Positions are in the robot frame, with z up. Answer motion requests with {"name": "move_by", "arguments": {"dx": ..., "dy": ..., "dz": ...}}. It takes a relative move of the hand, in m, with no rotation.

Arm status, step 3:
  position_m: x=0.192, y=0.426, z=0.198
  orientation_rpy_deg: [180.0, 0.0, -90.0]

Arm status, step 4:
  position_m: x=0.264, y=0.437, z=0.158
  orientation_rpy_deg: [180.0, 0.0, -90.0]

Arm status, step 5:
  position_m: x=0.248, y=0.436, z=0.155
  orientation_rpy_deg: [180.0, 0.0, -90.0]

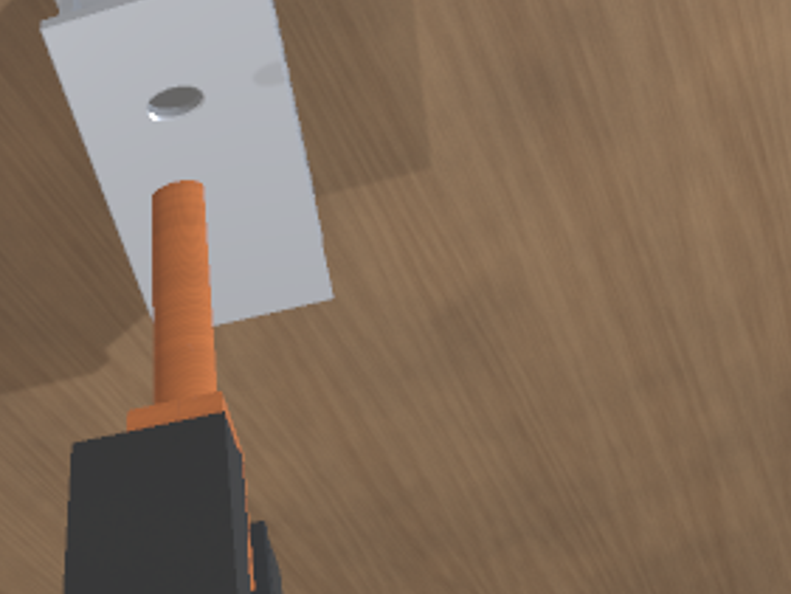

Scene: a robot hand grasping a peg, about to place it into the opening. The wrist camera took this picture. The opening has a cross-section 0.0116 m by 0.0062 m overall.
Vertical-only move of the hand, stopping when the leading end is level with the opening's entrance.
{"name": "move_by", "arguments": {"dx": 0.000, "dy": 0.000, "dz": -0.032}}
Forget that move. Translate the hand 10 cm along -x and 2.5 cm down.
{"name": "move_by", "arguments": {"dx": -0.100, "dy": 0.000, "dz": -0.025}}
